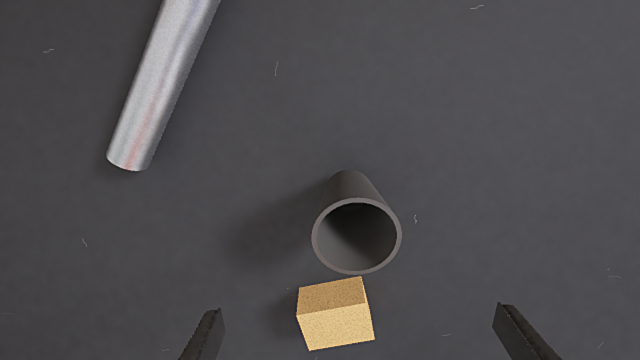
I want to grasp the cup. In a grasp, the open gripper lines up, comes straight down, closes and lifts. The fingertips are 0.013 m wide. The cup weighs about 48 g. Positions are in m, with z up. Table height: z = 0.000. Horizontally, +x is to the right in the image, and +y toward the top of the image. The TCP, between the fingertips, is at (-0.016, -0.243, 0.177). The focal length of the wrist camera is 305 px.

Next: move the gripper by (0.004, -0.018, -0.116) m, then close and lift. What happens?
It's held firmly, and lifts cleanly.

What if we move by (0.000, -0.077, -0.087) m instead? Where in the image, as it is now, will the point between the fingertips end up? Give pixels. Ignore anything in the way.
(341, 301)
